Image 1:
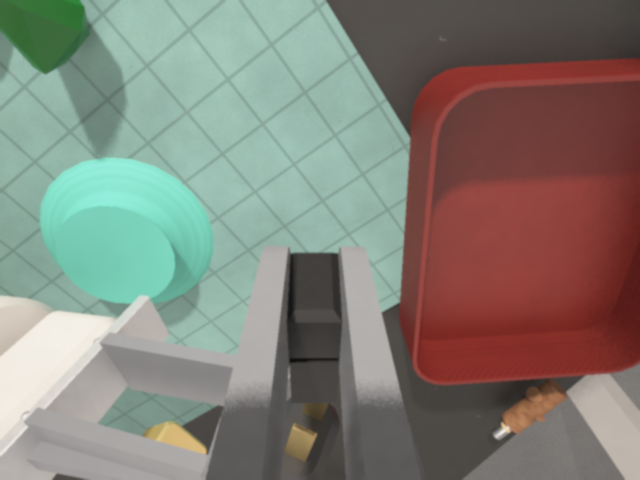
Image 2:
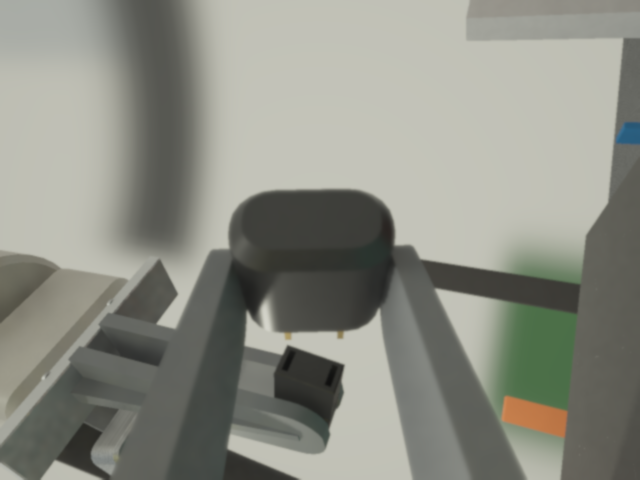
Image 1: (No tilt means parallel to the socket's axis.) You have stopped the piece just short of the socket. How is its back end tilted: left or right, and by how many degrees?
Left, 10°

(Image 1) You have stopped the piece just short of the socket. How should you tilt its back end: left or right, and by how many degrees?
Right, 10°
